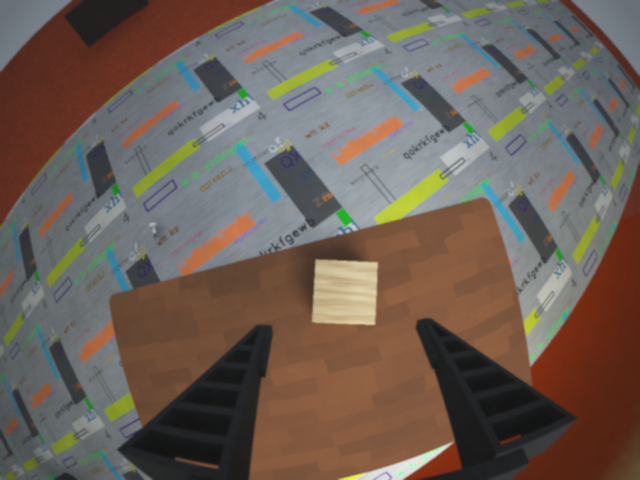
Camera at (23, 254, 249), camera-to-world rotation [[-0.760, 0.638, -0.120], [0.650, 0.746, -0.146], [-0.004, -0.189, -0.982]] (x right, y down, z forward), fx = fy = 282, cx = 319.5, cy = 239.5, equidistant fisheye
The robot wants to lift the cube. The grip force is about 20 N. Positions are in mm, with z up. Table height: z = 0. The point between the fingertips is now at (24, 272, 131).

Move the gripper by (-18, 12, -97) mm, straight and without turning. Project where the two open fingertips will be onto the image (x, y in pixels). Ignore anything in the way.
(322, 310) and (401, 307)

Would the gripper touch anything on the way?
Yes.

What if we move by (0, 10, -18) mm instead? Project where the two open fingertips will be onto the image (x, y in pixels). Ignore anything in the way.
(292, 339) and (415, 333)

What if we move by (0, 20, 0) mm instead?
(304, 365) and (442, 355)
